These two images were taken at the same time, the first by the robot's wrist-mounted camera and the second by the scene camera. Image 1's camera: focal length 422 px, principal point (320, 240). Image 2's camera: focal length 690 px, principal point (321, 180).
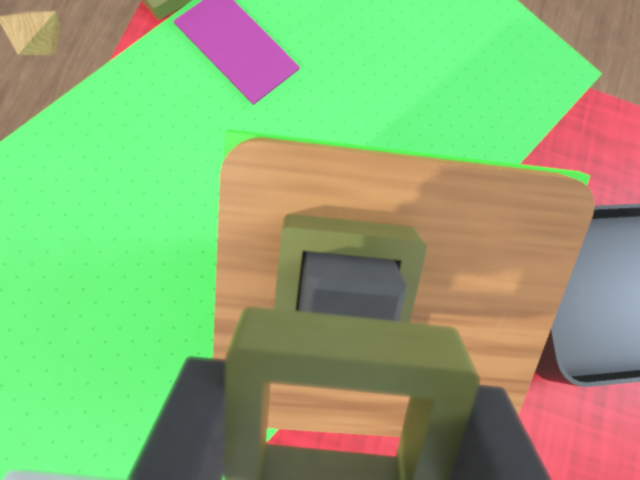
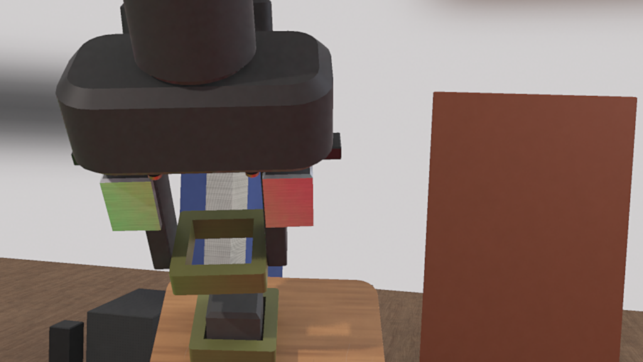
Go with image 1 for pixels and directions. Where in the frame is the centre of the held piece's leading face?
(338, 400)
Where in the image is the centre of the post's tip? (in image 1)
(350, 329)
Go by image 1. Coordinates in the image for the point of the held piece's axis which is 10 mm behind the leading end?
(339, 444)
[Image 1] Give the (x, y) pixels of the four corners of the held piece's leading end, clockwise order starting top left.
(241, 304), (461, 326), (418, 478), (236, 461)
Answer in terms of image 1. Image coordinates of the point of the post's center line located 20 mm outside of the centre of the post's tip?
(361, 386)
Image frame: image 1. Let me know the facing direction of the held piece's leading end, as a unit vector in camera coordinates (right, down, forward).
[0.03, -0.39, 0.92]
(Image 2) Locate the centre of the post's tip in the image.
(235, 295)
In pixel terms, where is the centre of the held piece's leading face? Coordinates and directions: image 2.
(223, 260)
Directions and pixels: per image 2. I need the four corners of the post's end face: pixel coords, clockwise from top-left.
(215, 278), (258, 279), (256, 312), (210, 311)
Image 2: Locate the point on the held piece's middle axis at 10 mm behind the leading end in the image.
(221, 243)
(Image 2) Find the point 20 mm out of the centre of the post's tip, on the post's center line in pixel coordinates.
(234, 263)
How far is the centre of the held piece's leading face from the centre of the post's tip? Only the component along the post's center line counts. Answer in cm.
2.28 cm
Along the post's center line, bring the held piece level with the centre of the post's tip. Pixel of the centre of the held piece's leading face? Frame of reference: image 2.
(224, 297)
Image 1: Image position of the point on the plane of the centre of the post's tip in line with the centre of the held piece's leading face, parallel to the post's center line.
(331, 332)
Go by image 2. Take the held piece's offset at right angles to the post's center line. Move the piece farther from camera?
Yes
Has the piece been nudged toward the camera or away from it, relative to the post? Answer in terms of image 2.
Toward it
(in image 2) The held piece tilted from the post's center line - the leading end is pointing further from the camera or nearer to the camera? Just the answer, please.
further
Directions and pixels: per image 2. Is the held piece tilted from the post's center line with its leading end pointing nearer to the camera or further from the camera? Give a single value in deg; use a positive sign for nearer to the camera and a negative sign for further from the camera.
-2
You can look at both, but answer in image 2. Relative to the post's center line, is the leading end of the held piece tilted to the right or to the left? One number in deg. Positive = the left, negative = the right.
-4
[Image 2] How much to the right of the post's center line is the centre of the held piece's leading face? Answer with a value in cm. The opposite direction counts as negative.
-0.47
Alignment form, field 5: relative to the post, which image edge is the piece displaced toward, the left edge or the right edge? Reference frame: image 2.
Left edge
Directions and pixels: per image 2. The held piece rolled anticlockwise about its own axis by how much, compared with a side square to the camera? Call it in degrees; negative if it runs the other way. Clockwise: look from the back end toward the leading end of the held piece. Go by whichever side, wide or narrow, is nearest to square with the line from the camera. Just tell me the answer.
-10
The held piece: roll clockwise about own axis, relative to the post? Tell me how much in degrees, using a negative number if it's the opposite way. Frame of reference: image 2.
-1
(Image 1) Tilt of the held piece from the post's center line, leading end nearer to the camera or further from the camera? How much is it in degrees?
nearer, 1 degree
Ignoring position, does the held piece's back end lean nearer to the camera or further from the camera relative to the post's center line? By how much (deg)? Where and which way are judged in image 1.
further, 1 degree
